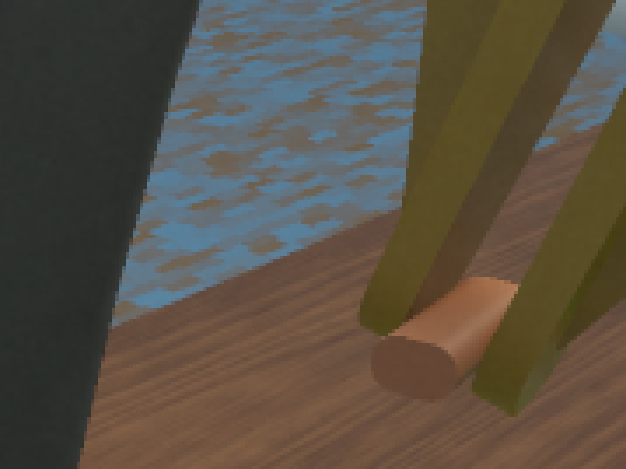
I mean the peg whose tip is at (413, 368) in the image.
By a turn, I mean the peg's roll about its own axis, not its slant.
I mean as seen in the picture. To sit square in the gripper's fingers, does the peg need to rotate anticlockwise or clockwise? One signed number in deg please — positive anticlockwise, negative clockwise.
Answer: -17
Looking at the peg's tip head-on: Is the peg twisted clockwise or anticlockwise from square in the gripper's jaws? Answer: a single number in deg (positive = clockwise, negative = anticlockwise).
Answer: -17
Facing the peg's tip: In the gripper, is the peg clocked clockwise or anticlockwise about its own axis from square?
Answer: Anticlockwise
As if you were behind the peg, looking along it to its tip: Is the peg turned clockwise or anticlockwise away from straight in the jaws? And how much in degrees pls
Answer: 17° clockwise
